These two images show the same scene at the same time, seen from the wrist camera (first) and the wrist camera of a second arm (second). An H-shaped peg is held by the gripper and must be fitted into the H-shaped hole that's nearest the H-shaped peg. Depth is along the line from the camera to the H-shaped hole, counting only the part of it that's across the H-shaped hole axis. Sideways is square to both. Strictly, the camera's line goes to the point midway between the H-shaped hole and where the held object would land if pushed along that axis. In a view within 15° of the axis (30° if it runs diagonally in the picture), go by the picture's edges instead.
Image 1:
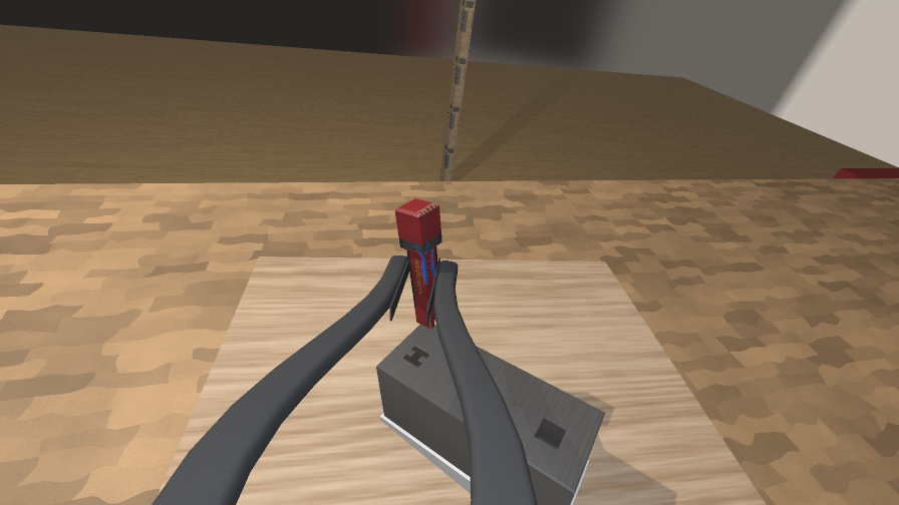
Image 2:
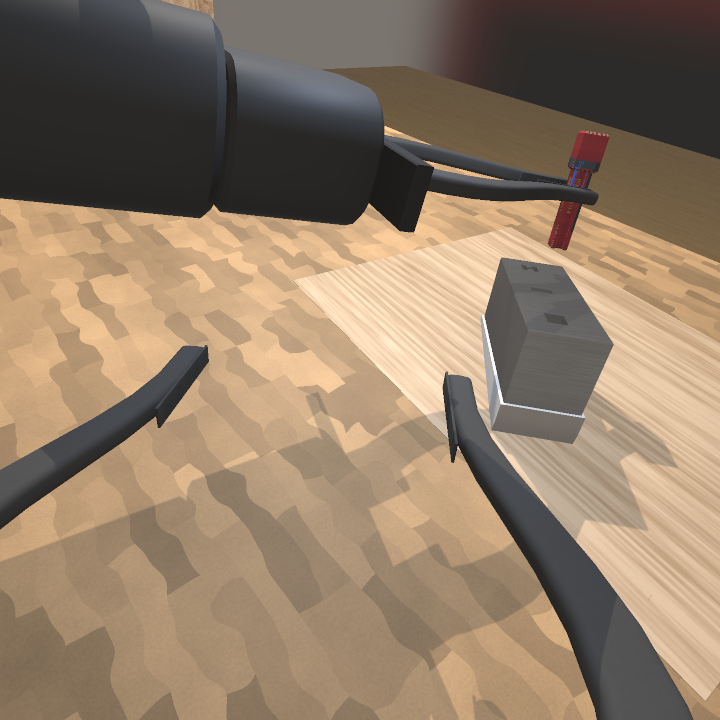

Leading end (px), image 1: [429, 321]
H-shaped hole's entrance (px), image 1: [416, 355]
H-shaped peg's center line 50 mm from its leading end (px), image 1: [418, 219]
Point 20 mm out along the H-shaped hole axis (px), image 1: [414, 323]
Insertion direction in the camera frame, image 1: [0.00, 0.82, 0.57]
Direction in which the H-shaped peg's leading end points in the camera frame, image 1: [0.06, 0.85, 0.52]
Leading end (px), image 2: [556, 247]
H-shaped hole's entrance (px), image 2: [530, 267]
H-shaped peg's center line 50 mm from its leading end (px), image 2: [590, 145]
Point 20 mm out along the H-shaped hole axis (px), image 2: [541, 231]
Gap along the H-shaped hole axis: 12.9 mm
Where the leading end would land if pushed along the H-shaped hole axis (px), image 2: [548, 270]
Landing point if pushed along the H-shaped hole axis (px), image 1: [430, 341]
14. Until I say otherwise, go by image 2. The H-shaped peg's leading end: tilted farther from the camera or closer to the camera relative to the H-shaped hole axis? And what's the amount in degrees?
Closer, 4.8°
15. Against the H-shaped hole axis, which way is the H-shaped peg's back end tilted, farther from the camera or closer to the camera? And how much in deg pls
Farther, 4.8°
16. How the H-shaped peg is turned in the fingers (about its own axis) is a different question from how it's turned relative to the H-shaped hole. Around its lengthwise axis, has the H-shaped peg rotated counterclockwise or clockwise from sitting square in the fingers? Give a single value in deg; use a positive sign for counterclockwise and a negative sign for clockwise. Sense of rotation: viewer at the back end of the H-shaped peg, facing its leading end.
-30.9
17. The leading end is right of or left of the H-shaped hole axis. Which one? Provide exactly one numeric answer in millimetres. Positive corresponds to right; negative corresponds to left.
9.7
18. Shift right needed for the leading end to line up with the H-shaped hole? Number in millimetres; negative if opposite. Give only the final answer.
-9.7
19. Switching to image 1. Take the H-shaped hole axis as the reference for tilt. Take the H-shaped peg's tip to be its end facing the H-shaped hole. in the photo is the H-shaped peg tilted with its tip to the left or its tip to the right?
right
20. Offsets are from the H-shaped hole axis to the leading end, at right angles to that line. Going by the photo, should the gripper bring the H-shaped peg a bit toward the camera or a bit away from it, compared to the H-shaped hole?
A bit toward the camera, 7.6 mm.
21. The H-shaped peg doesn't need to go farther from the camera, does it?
No, it doesn't.
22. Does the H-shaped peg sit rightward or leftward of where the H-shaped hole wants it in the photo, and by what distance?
Rightward, 6.6 mm
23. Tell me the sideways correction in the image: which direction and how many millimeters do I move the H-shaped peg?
Left, 6.6 mm
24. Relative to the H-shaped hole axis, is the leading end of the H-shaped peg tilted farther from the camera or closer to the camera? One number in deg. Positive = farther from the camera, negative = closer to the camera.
-3.6
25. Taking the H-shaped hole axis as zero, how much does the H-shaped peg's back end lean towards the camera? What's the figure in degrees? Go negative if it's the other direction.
-3.6
